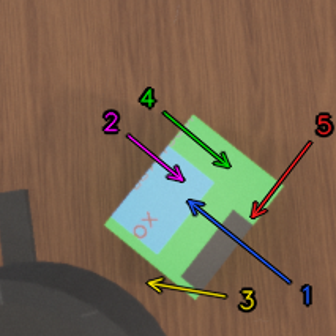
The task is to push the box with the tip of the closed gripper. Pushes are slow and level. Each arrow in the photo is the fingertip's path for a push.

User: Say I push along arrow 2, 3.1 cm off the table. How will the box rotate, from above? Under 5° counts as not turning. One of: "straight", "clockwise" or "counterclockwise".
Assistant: clockwise
